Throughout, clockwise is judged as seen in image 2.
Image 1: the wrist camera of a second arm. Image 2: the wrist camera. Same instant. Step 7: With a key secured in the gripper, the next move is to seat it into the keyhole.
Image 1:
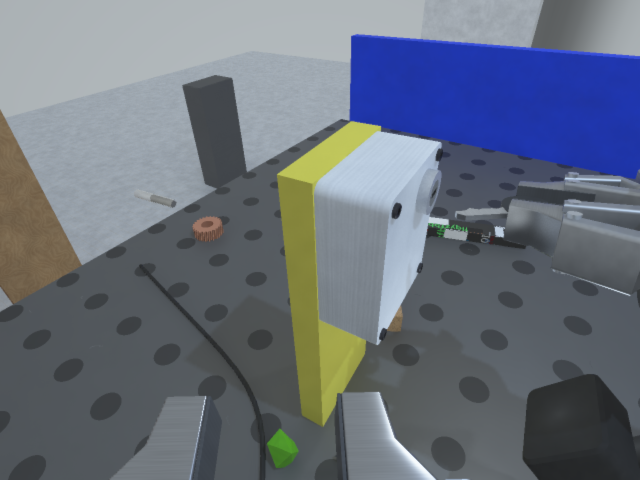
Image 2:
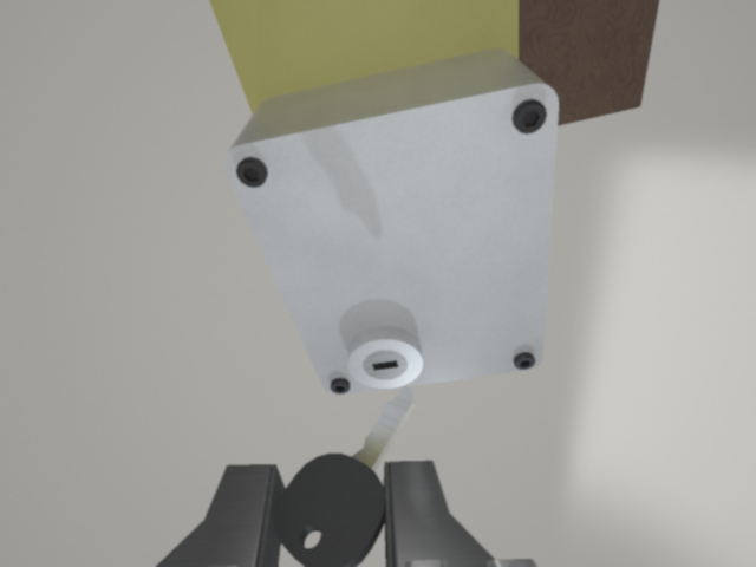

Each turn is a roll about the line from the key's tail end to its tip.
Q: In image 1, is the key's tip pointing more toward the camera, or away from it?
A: Toward
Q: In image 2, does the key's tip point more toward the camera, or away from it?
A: Away
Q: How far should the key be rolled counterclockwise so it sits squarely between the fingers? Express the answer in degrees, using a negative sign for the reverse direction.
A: -11
